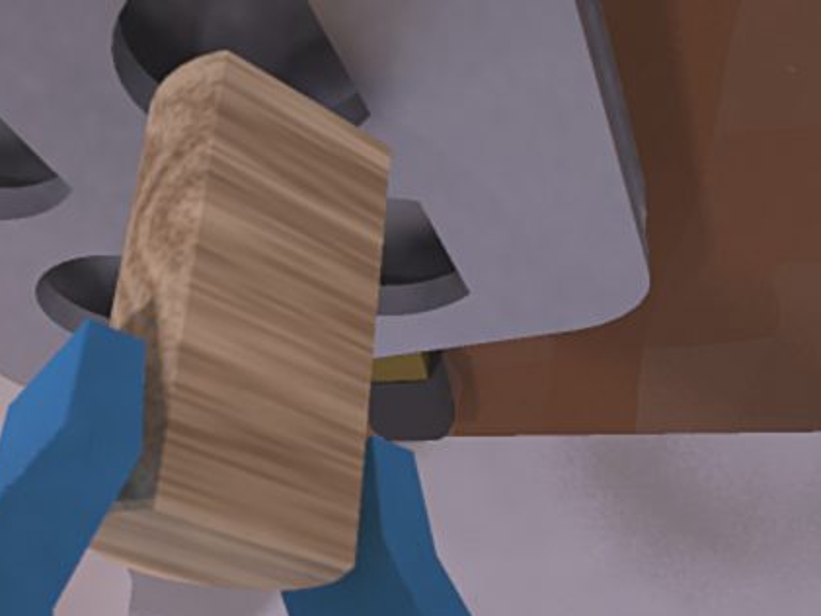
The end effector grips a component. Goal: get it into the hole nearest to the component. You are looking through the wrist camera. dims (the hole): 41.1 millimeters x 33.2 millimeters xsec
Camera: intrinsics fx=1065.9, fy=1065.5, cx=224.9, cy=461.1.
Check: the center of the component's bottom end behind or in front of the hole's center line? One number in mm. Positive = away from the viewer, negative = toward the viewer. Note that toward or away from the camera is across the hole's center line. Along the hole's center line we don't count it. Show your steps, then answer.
Leading end at x=270, y=130, hole at x=250, y=66
Gap along the axis ≈ 5.3 mm
Pushed straight in, it lands at x=273, y=101
Its miss has a component of 32.9 px away from the viewer
Scale that way ≈ 4.62 px/mm
Offset = 32.9 / 4.62 = 7.1 mm
Answer: 7.1
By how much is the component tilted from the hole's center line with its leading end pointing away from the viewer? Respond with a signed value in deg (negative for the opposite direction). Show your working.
If it were straight, the component would be seen about 52° from end-on
It's seen about 52° from end-on
Its rear end leans 52 - 52 = 0°
Answer: 0
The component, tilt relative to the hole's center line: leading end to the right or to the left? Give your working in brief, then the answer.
Leading end at x=270, y=130
50 mm back along its center line: x=228, y=435
If it were straight, that would be at x=240, y=434
The difference has a component of 11.3 px to the left
At about 7.44 px/mm, that's 11.3 / 7.44 = 1.5 mm
Its rear end leans asin(1.5 / 50) = 2° that way, so its leading end points to the right
Answer: right
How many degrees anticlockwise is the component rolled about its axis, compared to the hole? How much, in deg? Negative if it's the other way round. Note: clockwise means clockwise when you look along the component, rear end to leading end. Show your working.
Across its leading end, its midline runs from x=173, y=76 to x=357, y=179
Matched to the hole, that would run from x=217, y=52 to x=315, y=195
So it's rolled about 28° anticlockwise
Answer: 28
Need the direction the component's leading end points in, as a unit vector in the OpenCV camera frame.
[0.13, -0.93, 0.35]
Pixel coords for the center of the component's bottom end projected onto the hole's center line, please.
x=247, y=95
